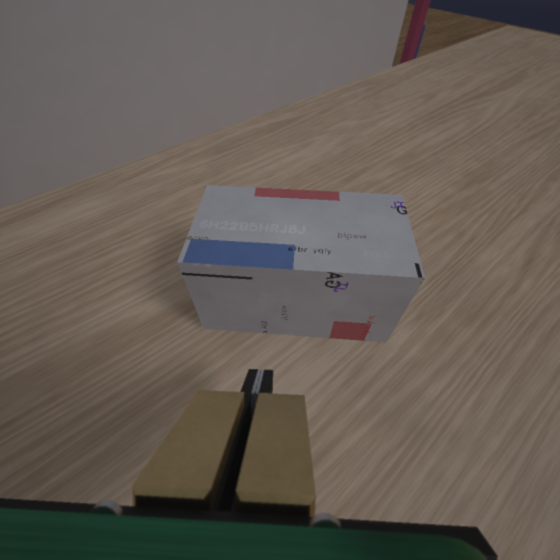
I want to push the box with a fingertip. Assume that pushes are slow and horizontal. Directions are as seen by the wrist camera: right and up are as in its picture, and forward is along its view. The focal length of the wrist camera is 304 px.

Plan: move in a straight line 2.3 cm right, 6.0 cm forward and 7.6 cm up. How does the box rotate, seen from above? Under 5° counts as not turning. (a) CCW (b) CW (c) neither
c

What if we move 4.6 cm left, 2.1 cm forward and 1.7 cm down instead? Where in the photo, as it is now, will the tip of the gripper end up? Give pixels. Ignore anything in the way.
(167, 407)

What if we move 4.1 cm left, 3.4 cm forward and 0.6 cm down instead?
(186, 378)
